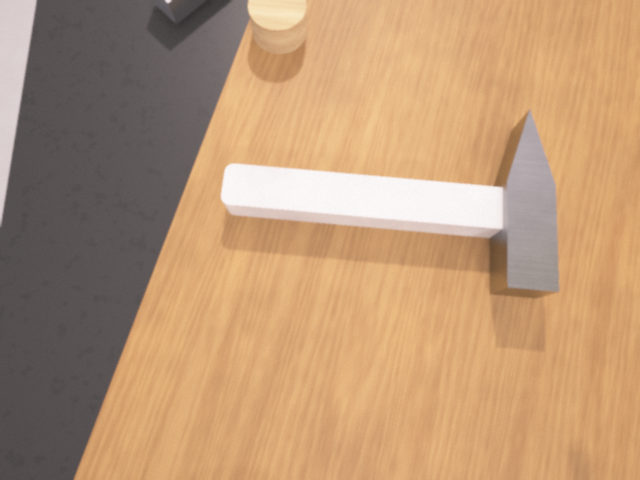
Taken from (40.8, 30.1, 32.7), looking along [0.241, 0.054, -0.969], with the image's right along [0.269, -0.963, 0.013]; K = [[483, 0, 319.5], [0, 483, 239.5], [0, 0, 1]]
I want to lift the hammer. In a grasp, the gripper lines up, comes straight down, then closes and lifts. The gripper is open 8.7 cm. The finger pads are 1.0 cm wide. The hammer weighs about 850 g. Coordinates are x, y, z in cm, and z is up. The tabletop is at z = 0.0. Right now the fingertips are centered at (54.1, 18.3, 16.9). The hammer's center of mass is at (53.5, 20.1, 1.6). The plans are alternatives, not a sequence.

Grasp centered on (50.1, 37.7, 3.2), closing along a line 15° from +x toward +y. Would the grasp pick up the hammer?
No

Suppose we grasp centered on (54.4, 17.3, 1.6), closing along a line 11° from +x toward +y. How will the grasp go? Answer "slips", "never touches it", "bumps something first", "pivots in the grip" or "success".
bumps something first

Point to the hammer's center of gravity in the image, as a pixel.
(507, 218)
